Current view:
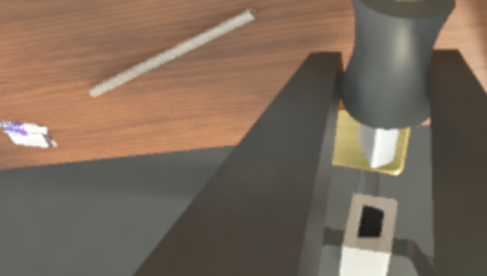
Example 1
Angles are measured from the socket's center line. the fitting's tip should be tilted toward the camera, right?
no

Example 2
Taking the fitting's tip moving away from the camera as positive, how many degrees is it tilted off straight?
-8°

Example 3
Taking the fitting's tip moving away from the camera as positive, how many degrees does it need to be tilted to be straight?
8°

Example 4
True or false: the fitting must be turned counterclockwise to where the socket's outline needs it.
False

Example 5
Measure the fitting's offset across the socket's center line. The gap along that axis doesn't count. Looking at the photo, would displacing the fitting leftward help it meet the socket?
No

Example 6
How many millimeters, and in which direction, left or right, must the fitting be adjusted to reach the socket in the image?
1.6 mm, right

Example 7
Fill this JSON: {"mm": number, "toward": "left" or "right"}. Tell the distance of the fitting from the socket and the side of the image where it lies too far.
{"mm": 1.6, "toward": "left"}
